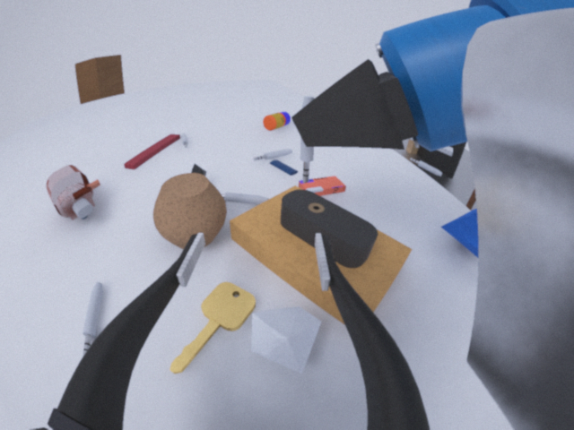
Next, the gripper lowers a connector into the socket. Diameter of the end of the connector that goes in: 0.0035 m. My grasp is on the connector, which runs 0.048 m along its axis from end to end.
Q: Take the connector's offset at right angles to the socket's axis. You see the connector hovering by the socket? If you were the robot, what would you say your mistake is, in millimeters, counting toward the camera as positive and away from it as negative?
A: -6.9 mm

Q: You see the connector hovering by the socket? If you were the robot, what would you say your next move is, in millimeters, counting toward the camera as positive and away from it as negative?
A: +6.9 mm

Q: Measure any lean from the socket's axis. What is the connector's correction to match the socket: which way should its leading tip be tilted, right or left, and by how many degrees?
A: Left, 4 degrees

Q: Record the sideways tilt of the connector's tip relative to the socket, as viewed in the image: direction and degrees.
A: Right, 4°

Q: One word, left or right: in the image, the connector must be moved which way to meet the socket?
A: right

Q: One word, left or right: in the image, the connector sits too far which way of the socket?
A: left

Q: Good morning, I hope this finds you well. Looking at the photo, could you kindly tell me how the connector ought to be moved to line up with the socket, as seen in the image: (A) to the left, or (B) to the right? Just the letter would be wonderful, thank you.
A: B
